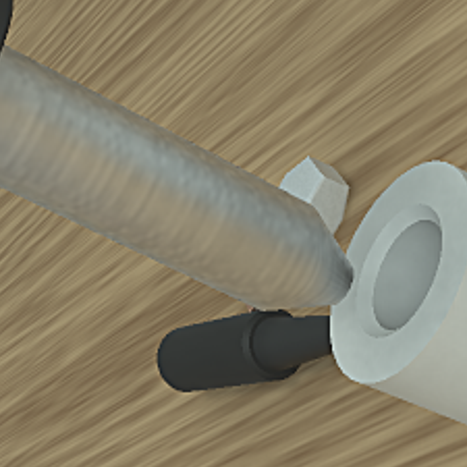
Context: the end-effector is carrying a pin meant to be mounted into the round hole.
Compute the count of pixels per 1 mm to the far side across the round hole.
4.1
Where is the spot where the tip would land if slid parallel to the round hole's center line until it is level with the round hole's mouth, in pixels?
[383, 302]
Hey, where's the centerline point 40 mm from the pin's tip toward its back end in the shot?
[41, 135]
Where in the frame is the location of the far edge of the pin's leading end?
[330, 280]
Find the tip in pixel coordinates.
[340, 284]
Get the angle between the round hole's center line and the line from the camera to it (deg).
60°
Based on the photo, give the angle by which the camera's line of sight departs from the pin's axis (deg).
62°
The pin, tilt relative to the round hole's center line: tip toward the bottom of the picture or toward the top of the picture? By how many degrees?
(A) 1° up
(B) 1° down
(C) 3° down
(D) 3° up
C
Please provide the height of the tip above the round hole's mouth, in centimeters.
0.63 cm
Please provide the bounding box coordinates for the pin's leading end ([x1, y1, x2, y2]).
[326, 263, 353, 305]
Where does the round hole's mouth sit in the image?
[397, 270]
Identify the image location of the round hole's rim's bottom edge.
[374, 324]
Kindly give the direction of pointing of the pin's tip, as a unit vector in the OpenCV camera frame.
[0.80, 0.43, 0.42]
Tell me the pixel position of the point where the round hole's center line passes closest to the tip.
[355, 251]
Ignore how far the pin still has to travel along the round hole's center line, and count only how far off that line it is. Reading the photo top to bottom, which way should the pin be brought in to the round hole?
Toward the top
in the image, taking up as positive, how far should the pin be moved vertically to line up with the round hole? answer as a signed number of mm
+4.3 mm
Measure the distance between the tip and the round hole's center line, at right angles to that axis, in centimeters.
0.43 cm
